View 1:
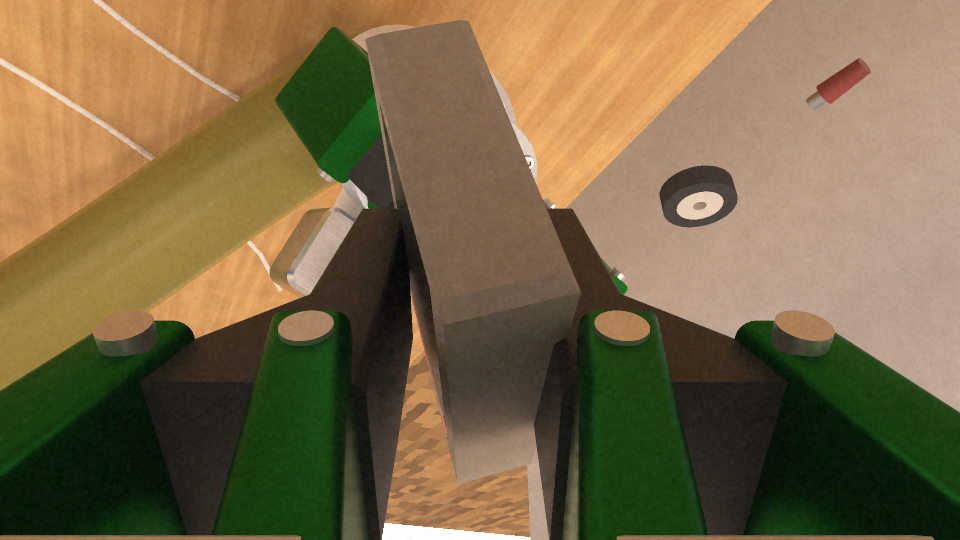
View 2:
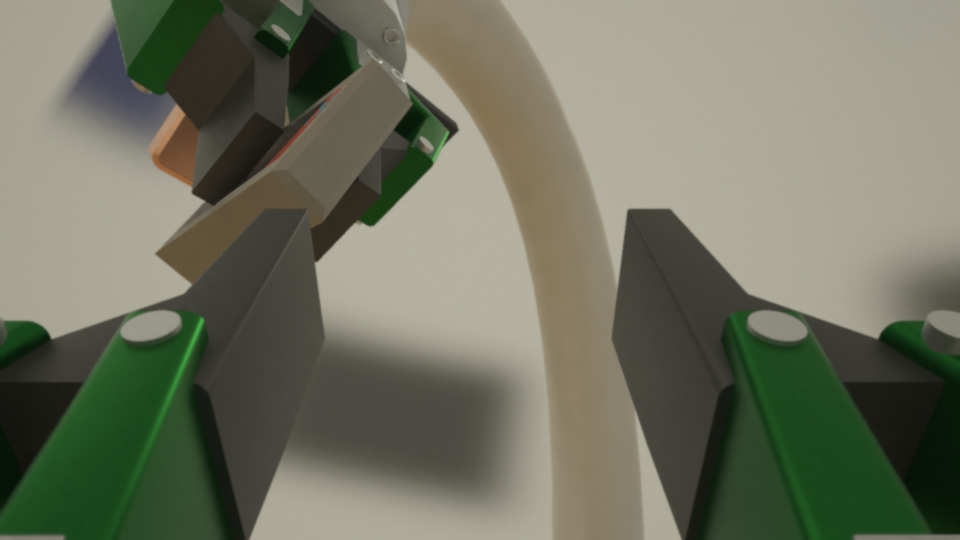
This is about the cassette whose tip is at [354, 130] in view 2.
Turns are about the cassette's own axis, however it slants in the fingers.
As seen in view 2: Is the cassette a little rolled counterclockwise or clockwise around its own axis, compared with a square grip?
Clockwise

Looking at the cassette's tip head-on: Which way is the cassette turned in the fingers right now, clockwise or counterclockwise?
Clockwise

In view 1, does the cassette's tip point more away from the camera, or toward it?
Away

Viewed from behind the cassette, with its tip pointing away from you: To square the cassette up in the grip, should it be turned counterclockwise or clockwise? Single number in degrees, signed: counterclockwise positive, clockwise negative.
-15
